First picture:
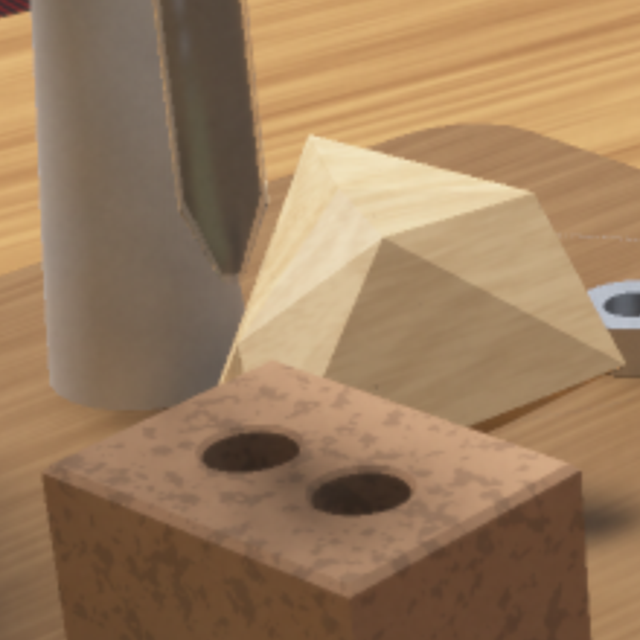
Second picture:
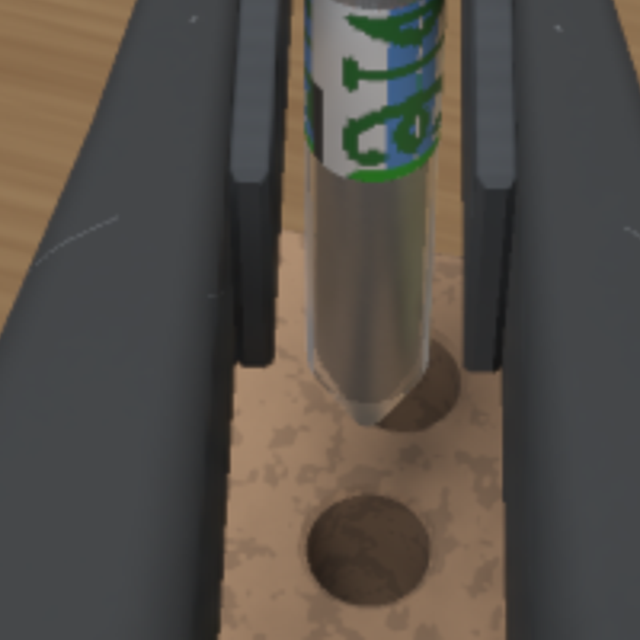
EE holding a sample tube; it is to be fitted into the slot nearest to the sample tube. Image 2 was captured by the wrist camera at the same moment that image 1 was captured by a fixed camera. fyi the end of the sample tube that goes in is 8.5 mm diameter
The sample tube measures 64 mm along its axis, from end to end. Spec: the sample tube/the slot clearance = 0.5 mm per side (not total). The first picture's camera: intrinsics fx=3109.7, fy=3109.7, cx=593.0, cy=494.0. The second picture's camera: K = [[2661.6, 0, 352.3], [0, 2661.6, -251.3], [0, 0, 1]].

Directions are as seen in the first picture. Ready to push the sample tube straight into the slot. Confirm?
Yes. It's lined up and straight, so slide it straight in.
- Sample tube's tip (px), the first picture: x=232, y=279
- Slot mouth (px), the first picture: x=250, y=448
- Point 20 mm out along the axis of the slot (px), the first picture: x=228, y=258
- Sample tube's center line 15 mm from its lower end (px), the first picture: x=215, y=130
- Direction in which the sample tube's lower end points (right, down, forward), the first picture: [0.05, 0.89, 0.45]
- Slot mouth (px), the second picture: x=368, y=545
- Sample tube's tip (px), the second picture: x=366, y=413
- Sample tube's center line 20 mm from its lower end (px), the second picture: x=370, y=241
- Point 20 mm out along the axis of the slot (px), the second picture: x=372, y=393
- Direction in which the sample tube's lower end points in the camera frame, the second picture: [-0.01, 0.74, 0.67]
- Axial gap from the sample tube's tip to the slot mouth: 18 mm
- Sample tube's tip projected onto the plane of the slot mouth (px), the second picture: x=363, y=547
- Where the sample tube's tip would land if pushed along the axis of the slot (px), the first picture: x=251, y=446
